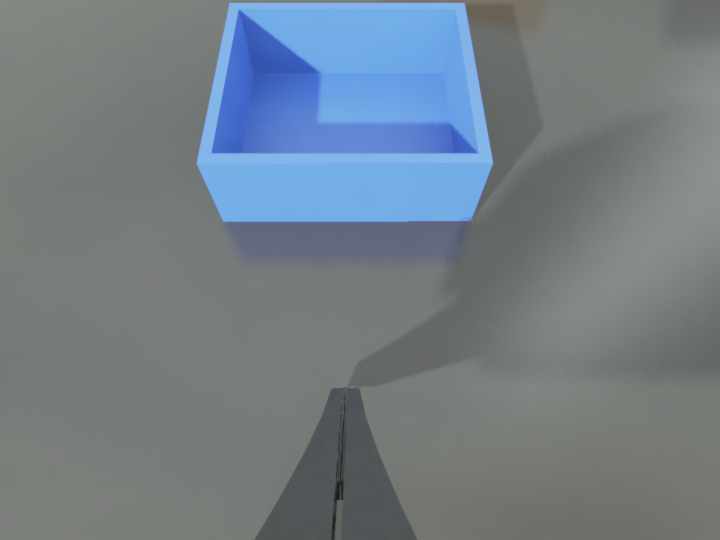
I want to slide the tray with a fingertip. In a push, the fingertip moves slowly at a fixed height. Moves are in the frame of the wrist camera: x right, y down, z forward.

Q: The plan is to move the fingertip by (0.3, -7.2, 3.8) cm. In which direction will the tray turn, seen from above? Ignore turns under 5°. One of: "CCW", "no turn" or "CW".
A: no turn

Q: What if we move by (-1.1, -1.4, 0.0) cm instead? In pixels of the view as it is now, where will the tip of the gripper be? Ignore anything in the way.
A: (308, 348)

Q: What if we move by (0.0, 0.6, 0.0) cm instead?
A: (345, 412)
